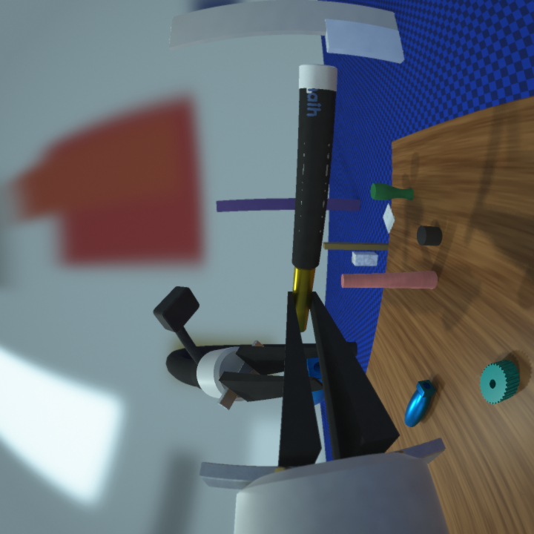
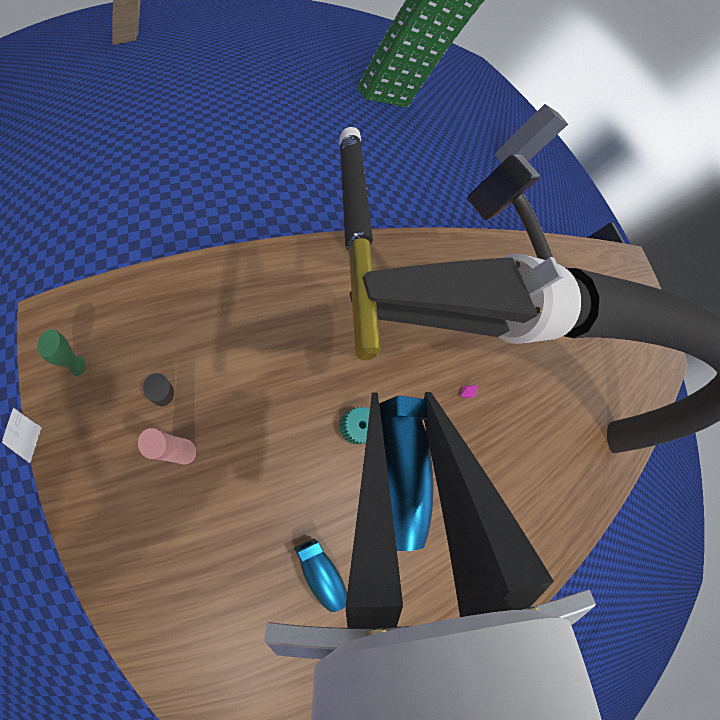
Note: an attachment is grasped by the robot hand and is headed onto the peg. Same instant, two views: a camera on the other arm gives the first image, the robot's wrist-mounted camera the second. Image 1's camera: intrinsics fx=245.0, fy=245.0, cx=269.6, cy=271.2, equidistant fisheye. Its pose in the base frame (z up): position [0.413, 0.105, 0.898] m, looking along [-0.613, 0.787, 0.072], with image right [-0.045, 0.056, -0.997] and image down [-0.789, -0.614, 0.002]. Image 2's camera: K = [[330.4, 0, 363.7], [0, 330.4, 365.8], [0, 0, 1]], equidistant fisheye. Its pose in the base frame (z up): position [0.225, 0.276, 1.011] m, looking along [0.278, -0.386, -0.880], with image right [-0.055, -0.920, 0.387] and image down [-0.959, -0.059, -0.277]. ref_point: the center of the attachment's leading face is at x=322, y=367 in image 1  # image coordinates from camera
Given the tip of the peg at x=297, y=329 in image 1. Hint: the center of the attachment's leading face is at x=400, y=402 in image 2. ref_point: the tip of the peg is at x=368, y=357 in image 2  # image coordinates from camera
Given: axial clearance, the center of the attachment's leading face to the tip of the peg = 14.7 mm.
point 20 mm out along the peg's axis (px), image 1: x=295, y=344
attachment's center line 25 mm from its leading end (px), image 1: x=317, y=380
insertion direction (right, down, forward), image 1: [0.00, -0.79, -0.62]
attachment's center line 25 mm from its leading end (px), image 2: x=402, y=452
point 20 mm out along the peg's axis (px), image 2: x=372, y=403
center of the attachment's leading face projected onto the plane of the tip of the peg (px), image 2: x=397, y=373
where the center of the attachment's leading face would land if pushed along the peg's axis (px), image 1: x=325, y=356
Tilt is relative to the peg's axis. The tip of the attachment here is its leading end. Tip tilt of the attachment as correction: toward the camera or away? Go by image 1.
As correction, the tip should be tilted 4.3° away from the camera.
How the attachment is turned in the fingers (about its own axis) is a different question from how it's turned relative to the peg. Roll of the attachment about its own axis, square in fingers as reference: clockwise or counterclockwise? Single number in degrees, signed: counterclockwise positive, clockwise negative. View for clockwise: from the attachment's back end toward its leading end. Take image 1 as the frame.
-27.5
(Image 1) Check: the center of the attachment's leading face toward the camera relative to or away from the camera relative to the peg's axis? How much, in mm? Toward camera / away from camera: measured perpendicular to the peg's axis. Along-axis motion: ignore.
toward, 19.6 mm
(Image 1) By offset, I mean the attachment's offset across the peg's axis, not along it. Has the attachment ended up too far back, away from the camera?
No
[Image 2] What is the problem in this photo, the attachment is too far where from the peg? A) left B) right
B
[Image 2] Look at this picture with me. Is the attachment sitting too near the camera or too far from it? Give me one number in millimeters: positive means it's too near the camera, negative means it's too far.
-28.5 mm
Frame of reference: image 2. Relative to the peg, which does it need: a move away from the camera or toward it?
toward
